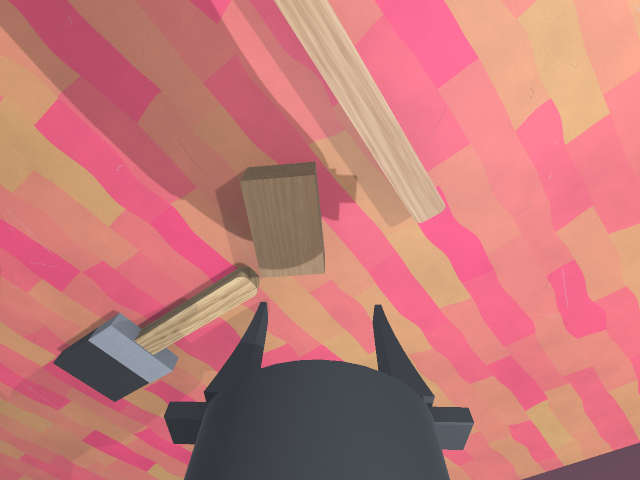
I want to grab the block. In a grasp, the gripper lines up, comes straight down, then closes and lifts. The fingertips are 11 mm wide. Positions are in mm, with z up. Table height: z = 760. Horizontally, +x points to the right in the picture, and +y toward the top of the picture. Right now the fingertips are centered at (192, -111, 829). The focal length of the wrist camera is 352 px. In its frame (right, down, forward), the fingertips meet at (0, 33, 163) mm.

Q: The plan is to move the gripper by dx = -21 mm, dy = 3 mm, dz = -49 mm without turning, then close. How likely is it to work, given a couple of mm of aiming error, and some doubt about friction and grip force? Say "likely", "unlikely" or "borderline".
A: borderline
